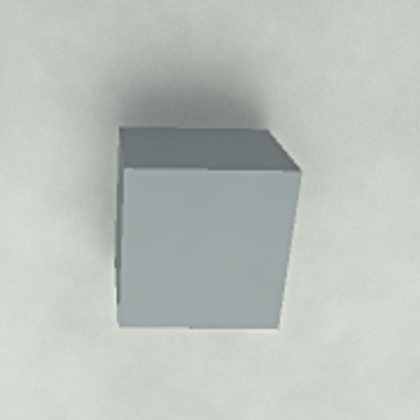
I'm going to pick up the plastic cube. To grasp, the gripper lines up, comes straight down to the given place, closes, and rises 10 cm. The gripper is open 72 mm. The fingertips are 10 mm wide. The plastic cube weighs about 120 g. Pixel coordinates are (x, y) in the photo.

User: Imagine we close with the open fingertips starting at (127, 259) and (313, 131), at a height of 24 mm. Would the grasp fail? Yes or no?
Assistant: Yes
